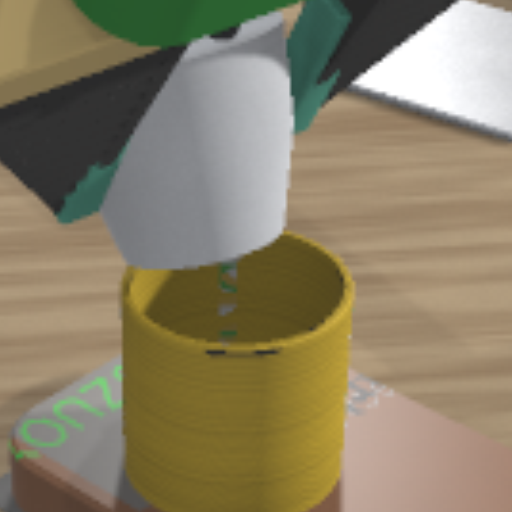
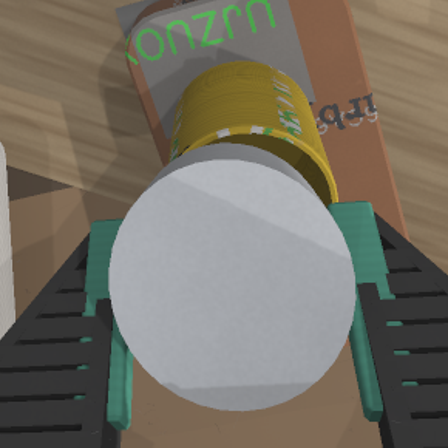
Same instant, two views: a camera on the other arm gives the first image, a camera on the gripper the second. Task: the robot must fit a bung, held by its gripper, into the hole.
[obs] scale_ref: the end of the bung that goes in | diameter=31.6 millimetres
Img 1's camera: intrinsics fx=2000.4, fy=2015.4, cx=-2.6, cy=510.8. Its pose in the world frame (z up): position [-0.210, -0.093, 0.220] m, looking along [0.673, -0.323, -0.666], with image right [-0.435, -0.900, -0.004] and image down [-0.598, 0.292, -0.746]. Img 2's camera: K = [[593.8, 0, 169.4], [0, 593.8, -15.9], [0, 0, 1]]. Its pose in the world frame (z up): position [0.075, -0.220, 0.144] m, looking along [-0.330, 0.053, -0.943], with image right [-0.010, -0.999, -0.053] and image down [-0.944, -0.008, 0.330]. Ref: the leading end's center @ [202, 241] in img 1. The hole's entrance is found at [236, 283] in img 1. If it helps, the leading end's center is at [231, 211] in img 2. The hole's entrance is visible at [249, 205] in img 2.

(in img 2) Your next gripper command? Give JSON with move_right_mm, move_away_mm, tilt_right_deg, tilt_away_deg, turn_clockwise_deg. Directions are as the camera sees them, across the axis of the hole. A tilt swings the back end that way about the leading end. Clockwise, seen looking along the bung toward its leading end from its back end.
{"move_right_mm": 3.6, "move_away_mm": 3.6, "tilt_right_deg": 1, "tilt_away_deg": 18, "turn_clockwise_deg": 0}
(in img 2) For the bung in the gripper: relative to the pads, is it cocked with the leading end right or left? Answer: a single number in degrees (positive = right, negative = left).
0
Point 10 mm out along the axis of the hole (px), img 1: [238, 224]
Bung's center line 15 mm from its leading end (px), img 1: [184, 141]
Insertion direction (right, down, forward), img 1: [0.05, 0.78, 0.63]
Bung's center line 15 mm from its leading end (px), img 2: [230, 242]
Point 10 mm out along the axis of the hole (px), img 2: [252, 239]
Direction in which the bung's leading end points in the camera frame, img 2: [0.11, 0.05, 0.99]
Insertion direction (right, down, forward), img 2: [0.07, -0.26, 0.96]
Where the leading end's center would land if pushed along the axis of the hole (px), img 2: [230, 190]
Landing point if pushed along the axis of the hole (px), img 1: [202, 280]
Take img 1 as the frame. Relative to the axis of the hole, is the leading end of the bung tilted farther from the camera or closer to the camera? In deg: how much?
15 deg closer
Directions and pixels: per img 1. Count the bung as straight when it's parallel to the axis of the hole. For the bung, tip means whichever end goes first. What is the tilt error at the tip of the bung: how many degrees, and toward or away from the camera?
15° toward the camera
